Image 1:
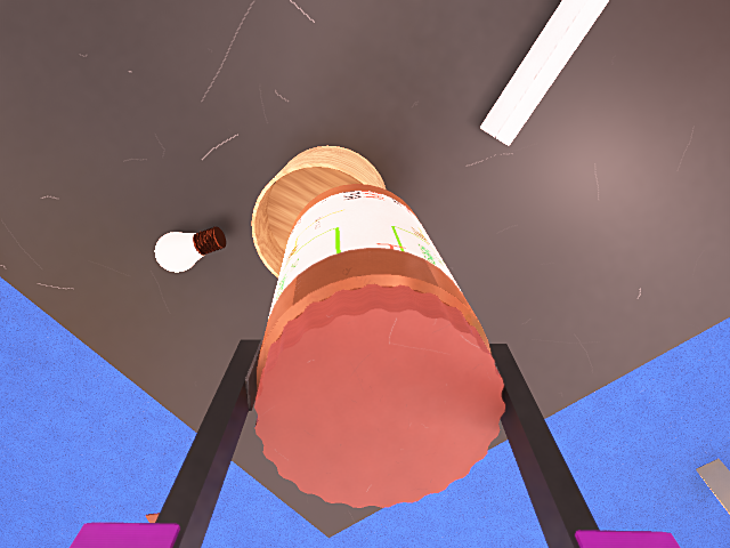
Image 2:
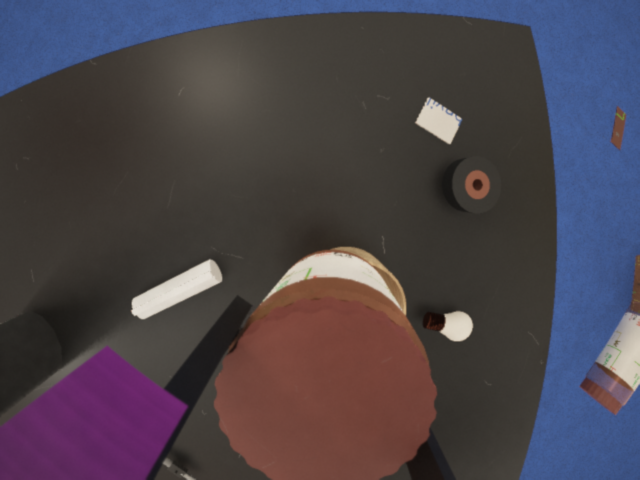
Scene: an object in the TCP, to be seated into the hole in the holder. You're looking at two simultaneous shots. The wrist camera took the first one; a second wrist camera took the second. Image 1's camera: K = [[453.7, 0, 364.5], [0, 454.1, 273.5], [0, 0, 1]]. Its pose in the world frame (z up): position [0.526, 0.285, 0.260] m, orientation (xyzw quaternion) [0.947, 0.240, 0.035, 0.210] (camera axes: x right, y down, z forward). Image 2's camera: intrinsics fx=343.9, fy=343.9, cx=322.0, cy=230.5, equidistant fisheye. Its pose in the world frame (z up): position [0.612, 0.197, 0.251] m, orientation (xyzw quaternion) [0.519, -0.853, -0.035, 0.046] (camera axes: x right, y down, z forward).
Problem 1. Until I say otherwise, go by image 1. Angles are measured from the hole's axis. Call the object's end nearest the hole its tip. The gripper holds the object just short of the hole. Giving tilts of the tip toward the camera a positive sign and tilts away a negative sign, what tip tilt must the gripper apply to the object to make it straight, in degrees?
+2°
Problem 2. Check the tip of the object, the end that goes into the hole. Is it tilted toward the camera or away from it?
Away from it
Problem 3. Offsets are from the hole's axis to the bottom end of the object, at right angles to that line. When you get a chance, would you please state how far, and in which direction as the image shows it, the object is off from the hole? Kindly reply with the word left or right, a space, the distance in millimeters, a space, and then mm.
right 19 mm
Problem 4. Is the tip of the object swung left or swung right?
It's swung left.
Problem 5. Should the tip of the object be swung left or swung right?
It should be swung right.
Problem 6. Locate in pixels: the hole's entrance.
[320, 232]
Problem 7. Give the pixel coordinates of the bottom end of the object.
[356, 249]
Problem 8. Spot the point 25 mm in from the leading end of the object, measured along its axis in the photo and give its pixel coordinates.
[359, 271]
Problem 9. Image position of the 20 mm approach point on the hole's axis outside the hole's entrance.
[314, 247]
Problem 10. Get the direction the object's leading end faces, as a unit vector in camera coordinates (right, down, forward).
[-0.07, -0.40, 0.91]
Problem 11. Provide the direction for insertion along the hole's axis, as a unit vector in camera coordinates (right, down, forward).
[0.03, -0.41, 0.91]
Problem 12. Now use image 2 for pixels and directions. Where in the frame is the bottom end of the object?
[332, 303]
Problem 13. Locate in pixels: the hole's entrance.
[353, 312]
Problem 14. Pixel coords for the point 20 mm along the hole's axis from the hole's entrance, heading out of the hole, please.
[358, 324]
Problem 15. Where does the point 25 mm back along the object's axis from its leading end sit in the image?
[331, 317]
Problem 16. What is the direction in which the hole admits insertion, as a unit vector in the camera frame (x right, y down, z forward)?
[-0.04, -0.11, 0.99]
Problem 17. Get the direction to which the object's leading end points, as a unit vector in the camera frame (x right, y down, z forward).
[0.05, -0.06, 1.00]
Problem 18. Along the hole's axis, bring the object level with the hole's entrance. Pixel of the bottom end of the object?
[330, 294]
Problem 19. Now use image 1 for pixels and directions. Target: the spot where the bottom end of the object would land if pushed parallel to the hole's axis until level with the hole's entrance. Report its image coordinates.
[358, 236]
